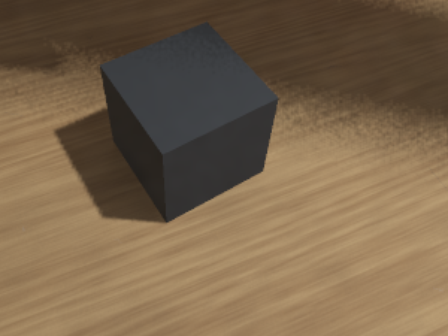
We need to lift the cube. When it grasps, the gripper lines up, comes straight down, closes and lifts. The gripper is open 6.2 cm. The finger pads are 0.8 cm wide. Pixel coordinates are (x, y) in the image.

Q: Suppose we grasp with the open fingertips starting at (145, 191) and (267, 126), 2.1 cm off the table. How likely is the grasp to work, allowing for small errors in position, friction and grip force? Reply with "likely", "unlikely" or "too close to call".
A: likely
